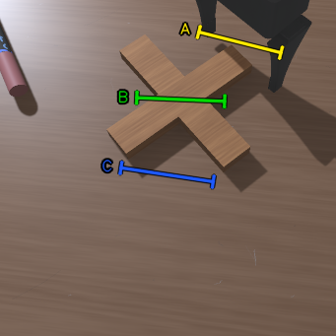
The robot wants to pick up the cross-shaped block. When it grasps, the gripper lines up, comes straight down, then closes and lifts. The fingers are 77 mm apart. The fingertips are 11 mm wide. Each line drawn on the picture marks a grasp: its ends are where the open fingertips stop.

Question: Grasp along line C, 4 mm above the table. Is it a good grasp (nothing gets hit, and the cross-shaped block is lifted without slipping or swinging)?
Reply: No.
